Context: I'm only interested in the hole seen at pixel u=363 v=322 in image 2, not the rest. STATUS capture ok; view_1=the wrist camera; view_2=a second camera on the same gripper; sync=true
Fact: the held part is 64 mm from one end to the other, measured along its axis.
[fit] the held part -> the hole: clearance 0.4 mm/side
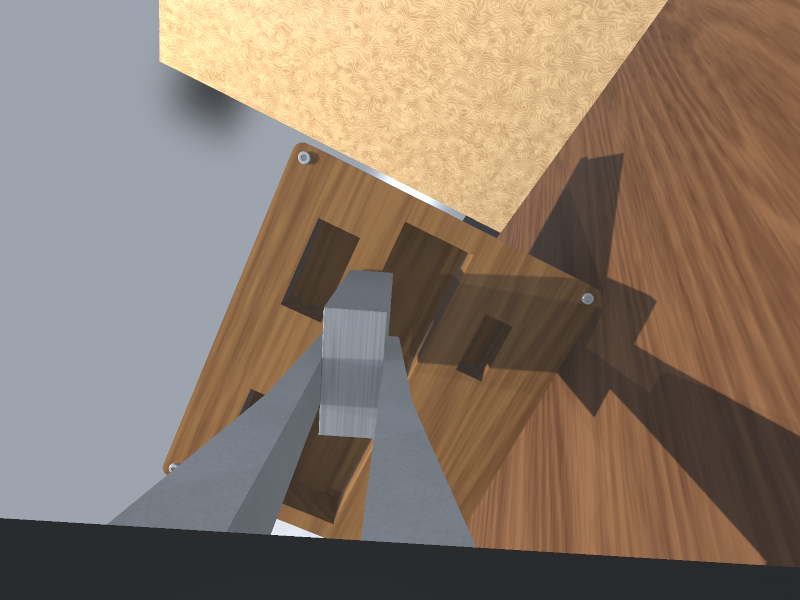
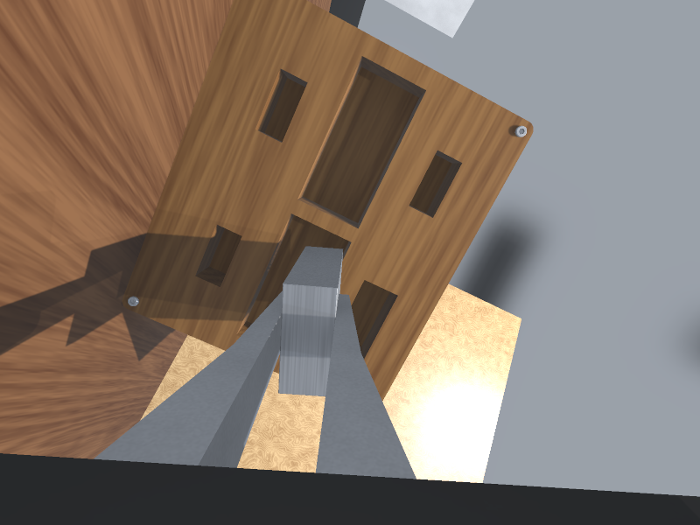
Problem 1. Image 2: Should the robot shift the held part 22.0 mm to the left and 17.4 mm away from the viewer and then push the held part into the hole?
Not yet. That move goes the wrong way. Roll the held part 21° clockwise, as seen from its rear end. Move the held part 22.0 mm to the right and 17.4 mm away from the viewer. Then push it straight in.
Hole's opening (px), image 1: x=319, y=271
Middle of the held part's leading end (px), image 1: x=368, y=316
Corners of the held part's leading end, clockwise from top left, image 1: x=350, y=269, x=393, y=272, x=386, y=362, x=345, y=358
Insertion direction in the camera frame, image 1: [-0.01, -0.23, 0.97]
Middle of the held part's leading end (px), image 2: x=322, y=287
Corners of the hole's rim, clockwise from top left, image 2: x=364, y=279, x=398, y=295, x=362, y=362, x=329, y=348
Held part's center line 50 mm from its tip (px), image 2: x=311, y=326
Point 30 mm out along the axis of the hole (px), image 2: x=364, y=348
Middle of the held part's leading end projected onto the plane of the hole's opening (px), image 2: x=322, y=285
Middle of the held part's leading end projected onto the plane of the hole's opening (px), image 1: x=369, y=315
